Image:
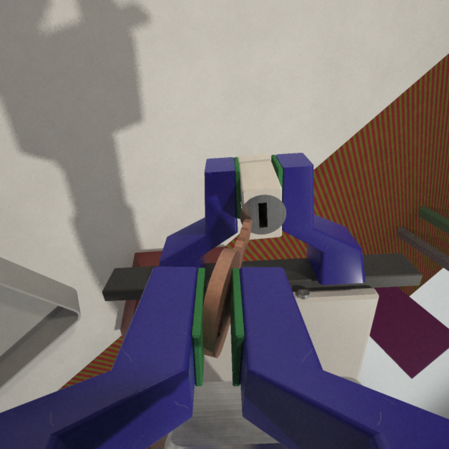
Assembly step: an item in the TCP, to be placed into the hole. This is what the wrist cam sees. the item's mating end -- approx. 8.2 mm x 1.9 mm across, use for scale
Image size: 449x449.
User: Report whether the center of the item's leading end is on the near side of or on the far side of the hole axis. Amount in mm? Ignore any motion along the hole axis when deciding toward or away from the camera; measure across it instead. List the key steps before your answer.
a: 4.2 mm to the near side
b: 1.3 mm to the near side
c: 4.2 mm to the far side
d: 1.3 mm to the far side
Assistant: Leading end at (249, 222), hole at (263, 215)
Gap along the axis ≈ 0.5 mm
Pushed straight in, it lands at (248, 221)
Its miss has a component of 3.6 px to the far side
Scale that way ≈ 2.74 px/mm
Offset = 3.6 / 2.74 = 1.3 mm
So: d
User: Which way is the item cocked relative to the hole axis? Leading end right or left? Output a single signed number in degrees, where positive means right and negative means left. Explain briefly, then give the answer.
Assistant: Leading end at (249, 222)
30 mm back along its center line: (223, 297)
If it were straight, that would be at (259, 295)
The difference has a component of 36.4 px left
At about 4.4 px/mm, that's 36.4 / 4.4 = 8.3 mm
Its tail end leans asin(8.3 / 30) = 16° that way, so its leading end points right
So: +16
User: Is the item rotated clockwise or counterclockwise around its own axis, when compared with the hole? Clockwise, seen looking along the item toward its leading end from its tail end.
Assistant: Clockwise
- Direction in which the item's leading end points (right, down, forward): [0.26, -0.58, 0.78]
